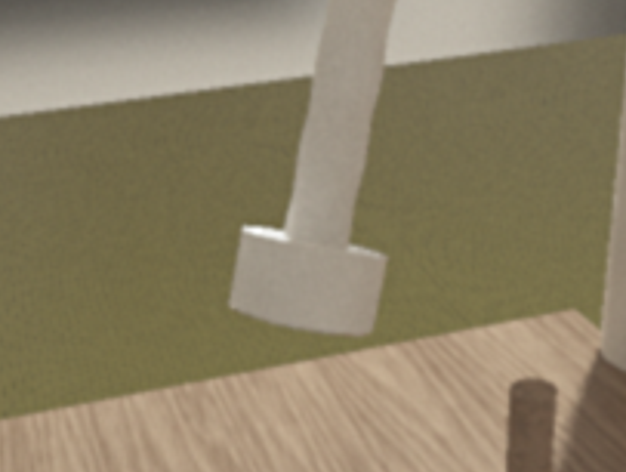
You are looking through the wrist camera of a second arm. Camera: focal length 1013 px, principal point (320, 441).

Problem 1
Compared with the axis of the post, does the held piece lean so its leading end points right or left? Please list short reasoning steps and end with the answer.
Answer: Leading end at (300, 319)
30 mm back along its center line: (351, 54)
If it were straight, that would be at (279, 53)
The difference has a component of 63.7 px right
At about 9.32 px/mm, that's 63.7 / 9.32 = 6.8 mm
Its back end leans asin(6.8 / 30) = 13° that way, so its leading end points left
Answer: Left

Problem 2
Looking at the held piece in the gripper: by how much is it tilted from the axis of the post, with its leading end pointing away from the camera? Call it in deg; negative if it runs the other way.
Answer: -19

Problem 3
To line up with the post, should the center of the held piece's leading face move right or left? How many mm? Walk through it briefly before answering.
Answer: Leading end at (300, 319), post at (533, 389)
Gap along the axis ≈ 3.8 mm
Pushed straight on, it lands at (302, 348)
Its miss has a component of 229.3 px left
Scale that way ≈ 8.75 px/mm
Offset = 229.3 / 8.75 = 26.2 mm
Answer: Right, 26.2 mm

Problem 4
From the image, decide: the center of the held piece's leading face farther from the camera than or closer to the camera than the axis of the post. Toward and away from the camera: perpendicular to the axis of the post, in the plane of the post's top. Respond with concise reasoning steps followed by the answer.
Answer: Leading end at (300, 319), post at (533, 389)
Gap along the axis ≈ 3.8 mm
Pushed straight on, it lands at (302, 348)
Its miss has a component of 46.0 px farther from the camera
Scale that way ≈ 4.17 px/mm
Offset = 46.0 / 4.17 = 11.0 mm
Answer: Farther
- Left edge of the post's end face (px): (509, 389)
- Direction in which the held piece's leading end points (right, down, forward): [-0.19, 0.95, 0.24]
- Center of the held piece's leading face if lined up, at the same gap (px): (535, 358)
